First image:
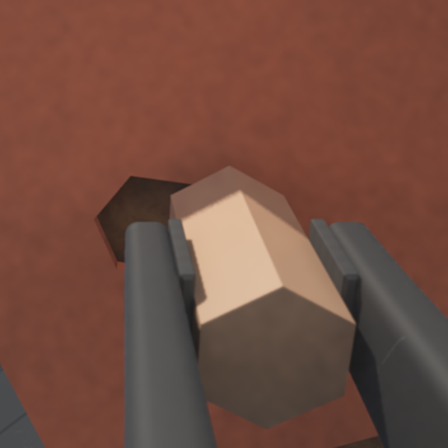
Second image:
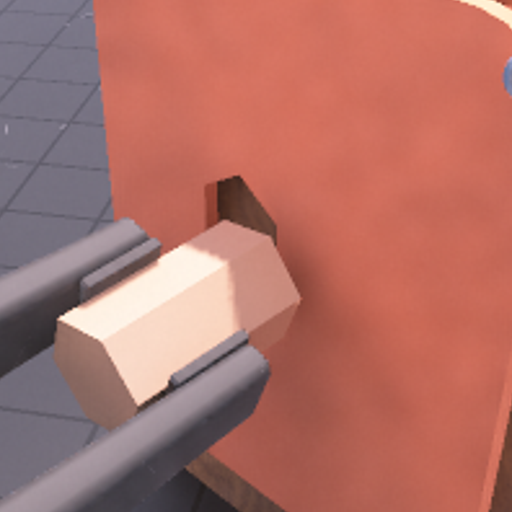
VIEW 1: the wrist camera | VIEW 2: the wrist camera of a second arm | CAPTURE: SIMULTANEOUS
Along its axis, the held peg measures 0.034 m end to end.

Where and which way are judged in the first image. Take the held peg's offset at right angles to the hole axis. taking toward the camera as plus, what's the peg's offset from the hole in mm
+3.1 mm
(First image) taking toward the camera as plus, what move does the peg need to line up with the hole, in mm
-3.1 mm
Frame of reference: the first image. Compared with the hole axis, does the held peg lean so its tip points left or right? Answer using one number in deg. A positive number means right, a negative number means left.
-4.1
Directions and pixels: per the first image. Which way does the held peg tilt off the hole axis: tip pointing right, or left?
Left
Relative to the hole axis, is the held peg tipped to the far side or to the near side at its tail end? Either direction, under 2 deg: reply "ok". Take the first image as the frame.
Far side
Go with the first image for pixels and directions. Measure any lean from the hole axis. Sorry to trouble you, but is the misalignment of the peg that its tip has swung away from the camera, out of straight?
No
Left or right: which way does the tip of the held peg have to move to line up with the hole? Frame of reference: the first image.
Left
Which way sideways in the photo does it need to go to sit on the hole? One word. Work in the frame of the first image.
left
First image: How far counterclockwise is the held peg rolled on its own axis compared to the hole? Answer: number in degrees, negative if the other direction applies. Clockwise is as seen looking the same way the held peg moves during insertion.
-23.3
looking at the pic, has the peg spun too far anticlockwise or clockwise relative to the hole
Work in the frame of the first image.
clockwise
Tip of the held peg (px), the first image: (224, 224)
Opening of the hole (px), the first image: (153, 227)
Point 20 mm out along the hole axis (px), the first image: (154, 287)
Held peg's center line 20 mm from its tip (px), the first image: (250, 293)
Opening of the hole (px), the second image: (239, 233)
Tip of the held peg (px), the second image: (254, 279)
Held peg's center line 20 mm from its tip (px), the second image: (163, 337)
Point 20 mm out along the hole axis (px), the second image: (147, 276)
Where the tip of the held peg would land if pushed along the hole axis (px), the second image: (289, 262)
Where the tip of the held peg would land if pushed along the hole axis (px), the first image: (220, 205)
